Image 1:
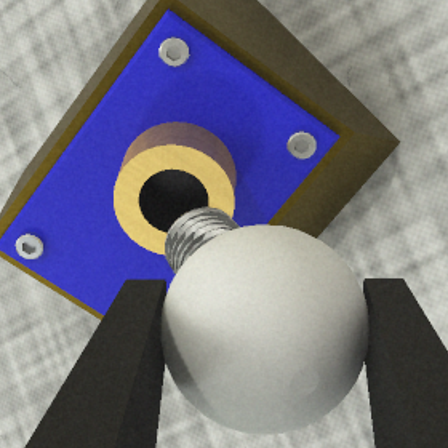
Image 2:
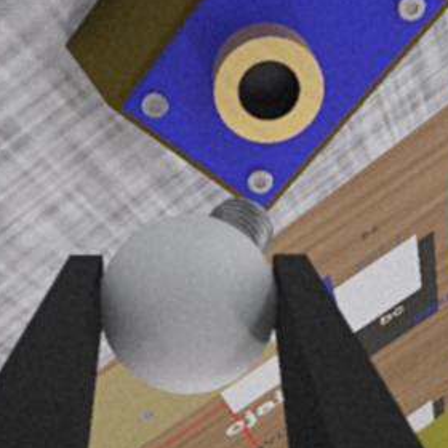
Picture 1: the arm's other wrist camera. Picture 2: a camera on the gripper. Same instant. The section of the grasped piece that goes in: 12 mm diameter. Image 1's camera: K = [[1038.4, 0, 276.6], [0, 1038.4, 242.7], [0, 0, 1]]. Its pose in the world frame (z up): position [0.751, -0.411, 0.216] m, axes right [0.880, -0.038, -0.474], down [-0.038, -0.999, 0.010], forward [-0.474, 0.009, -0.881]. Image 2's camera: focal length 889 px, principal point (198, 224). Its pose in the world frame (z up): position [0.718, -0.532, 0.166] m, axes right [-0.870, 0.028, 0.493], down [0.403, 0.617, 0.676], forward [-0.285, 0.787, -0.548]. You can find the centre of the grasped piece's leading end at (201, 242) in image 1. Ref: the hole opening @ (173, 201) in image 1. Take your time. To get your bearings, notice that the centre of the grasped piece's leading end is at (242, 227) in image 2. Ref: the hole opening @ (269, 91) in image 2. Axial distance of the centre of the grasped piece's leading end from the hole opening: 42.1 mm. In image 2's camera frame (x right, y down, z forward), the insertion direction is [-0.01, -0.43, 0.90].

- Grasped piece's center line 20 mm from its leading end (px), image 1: (245, 302)
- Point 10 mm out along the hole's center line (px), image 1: (169, 223)
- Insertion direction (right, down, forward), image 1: [-0.01, -0.44, 0.90]
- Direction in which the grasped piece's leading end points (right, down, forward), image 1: [-0.36, -0.40, 0.84]
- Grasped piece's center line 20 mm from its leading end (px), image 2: (204, 280)
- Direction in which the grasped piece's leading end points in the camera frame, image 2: [0.34, -0.41, 0.85]
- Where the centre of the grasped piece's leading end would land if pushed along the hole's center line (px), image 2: (231, 143)
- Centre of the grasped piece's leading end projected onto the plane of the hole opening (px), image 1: (213, 143)
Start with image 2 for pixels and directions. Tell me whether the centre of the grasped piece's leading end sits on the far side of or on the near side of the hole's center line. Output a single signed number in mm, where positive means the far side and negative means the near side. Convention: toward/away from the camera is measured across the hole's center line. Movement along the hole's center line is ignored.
9.8
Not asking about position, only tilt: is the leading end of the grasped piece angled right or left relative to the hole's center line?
Right
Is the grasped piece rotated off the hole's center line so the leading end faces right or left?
Right
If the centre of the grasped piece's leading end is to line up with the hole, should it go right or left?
Right
